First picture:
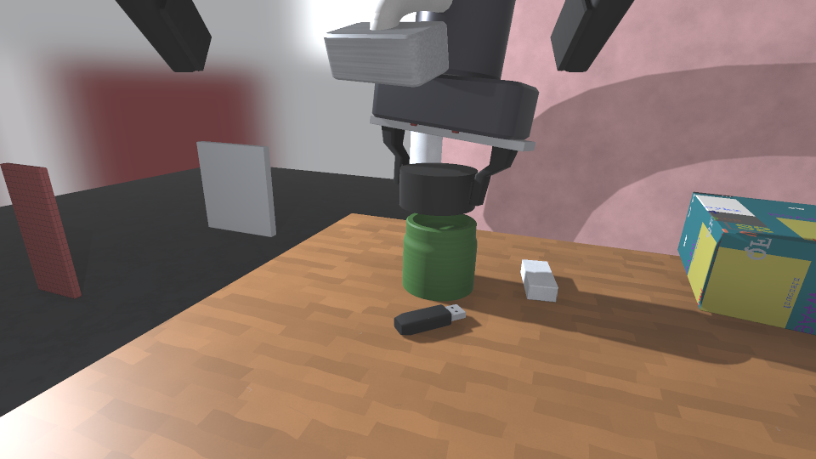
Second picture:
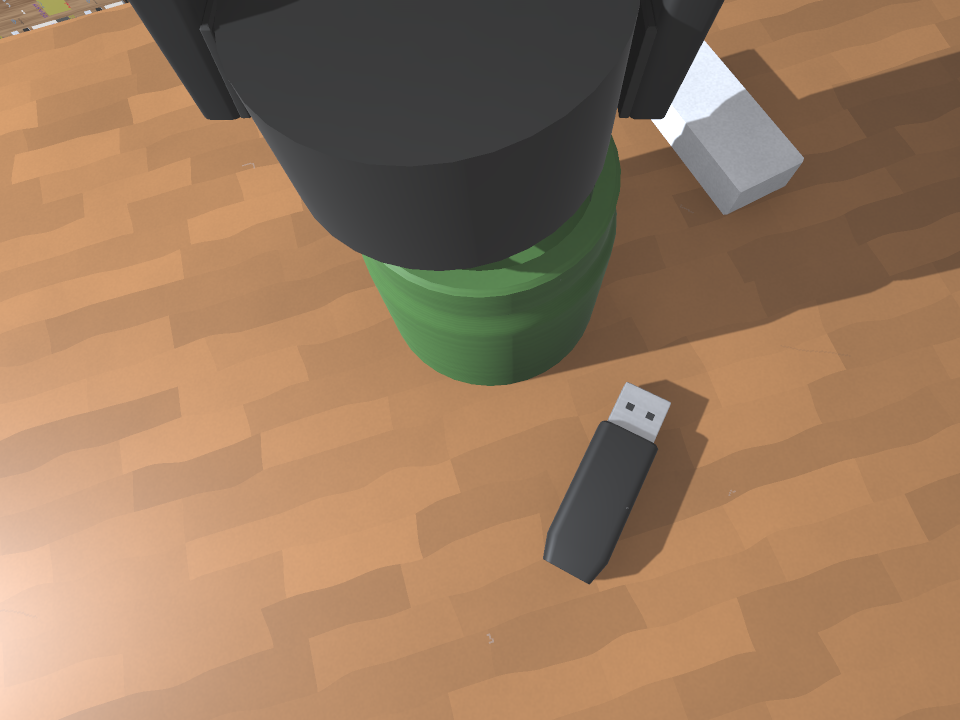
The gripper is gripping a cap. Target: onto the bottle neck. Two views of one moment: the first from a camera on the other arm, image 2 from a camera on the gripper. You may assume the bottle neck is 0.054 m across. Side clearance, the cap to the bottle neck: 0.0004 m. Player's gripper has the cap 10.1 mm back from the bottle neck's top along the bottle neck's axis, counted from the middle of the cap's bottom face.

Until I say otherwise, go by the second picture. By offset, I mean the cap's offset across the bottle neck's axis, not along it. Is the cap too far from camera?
Yes
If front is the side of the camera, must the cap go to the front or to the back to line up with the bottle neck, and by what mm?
To the front, 2.4 mm.
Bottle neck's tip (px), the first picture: (441, 219)
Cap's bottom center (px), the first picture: (436, 205)
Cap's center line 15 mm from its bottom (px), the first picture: (437, 186)
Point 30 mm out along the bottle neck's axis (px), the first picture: (443, 181)
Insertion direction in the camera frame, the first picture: [-0.03, 0.95, 0.33]
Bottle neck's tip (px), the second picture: (481, 168)
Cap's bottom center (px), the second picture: (446, 126)
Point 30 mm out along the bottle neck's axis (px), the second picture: (471, 42)
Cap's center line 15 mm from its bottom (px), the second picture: (435, 61)
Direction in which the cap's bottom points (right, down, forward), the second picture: [0.07, 0.32, 0.94]
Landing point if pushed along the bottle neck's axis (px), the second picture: (452, 162)
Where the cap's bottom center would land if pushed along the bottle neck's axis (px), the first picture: (436, 217)
